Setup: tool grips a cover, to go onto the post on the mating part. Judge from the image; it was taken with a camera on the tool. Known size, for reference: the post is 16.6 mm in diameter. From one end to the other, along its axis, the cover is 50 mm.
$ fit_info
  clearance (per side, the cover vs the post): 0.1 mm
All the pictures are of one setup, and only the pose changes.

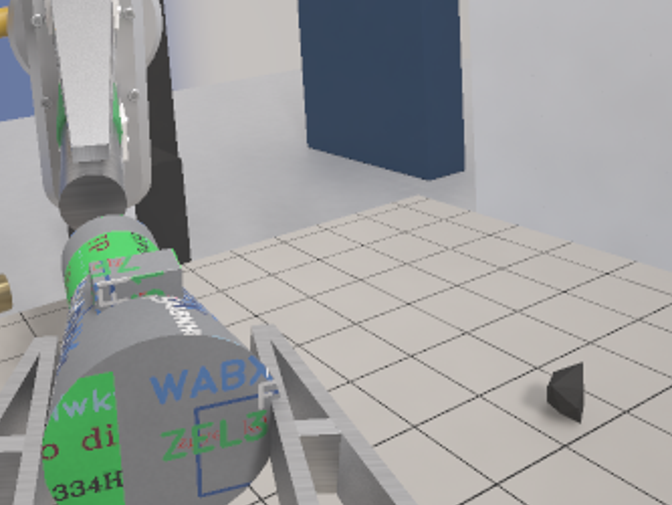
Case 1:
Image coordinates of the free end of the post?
(92, 204)

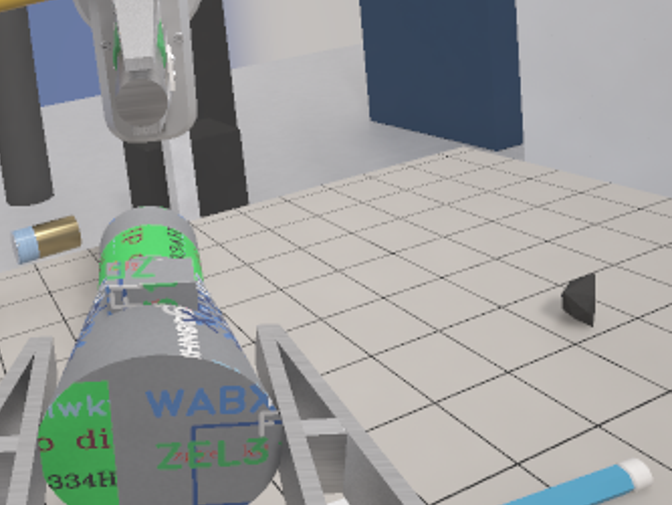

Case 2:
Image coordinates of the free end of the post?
(141, 103)

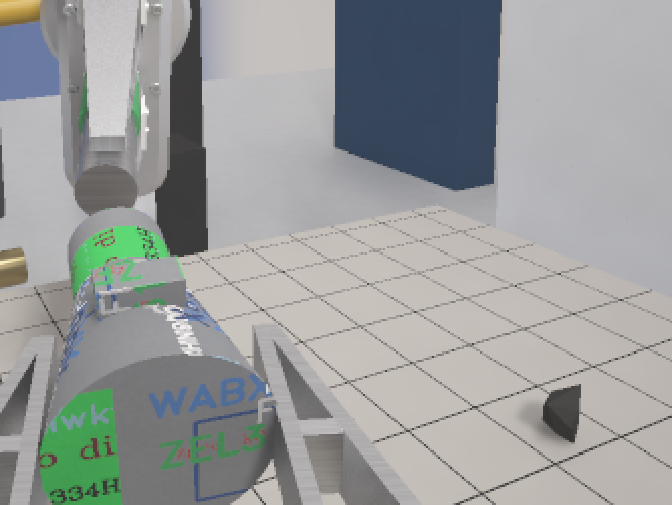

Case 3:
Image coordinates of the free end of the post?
(105, 192)

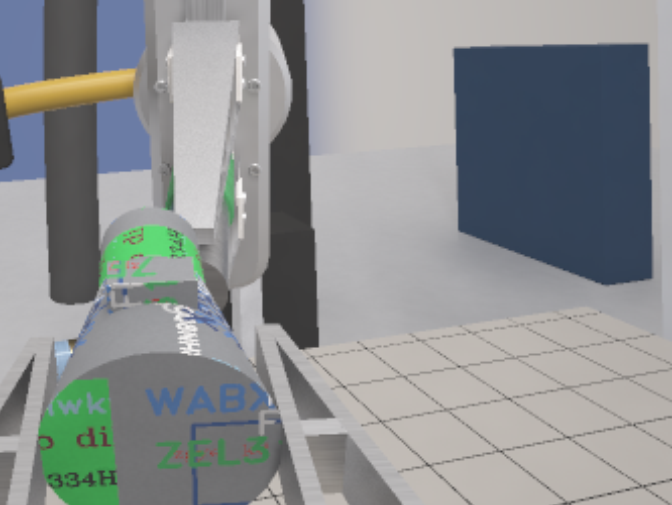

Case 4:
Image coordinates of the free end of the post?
(192, 291)

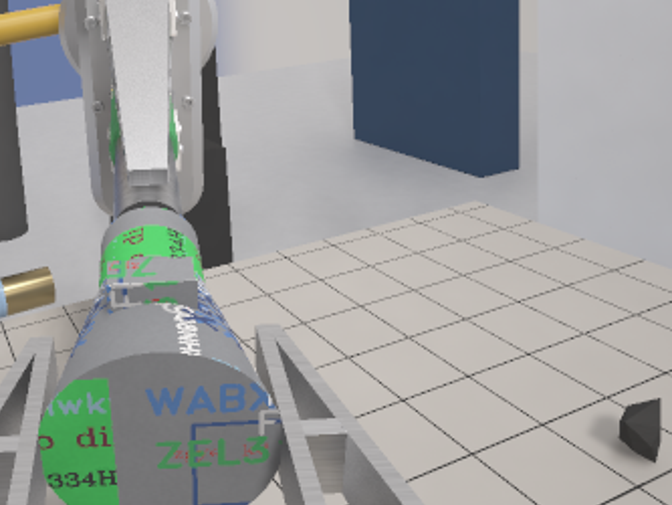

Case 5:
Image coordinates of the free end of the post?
(148, 231)

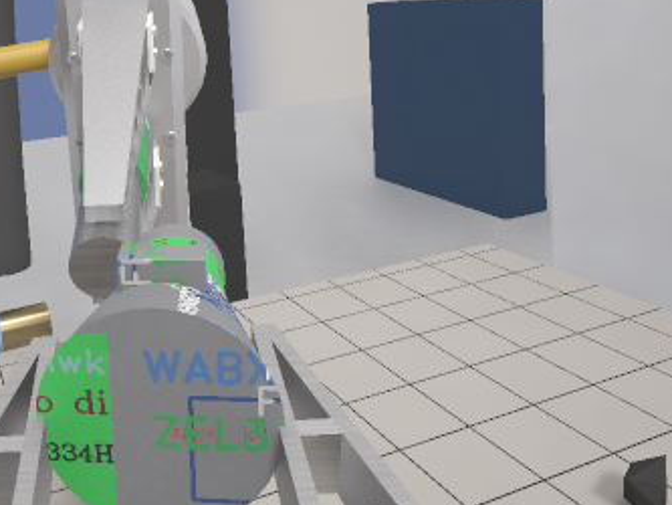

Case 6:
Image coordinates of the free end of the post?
(104, 268)
